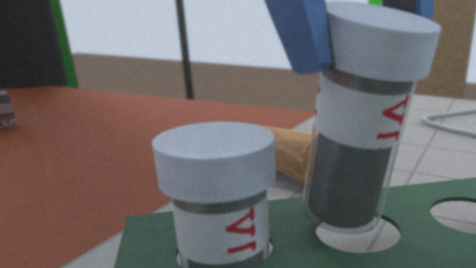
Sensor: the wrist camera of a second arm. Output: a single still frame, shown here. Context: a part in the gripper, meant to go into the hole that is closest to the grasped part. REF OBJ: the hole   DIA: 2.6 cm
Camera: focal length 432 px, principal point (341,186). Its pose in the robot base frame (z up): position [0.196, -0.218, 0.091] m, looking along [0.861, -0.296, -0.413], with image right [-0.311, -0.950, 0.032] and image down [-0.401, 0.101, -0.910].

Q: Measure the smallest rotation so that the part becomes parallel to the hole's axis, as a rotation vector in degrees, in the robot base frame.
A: [-5, 9, 0]
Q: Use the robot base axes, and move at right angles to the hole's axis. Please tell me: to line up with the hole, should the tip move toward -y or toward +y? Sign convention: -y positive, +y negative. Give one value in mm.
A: 5
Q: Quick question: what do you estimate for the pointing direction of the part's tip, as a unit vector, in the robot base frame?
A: [0.16, 0.09, -0.98]
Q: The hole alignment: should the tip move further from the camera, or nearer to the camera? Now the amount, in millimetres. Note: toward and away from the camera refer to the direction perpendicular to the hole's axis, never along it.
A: Nearer, 2 mm
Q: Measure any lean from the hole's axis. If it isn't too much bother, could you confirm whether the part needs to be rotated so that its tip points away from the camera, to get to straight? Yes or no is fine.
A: No
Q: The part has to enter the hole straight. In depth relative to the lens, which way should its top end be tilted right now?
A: Away from the lens
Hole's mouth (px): (358,229)
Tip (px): (341,211)
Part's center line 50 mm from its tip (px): (374,45)
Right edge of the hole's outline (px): (401,231)
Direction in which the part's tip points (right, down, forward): [-0.16, 0.84, 0.52]
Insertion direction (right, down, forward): [-0.03, 0.91, 0.41]
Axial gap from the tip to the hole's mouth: 5 mm
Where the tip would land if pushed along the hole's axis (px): (340,226)
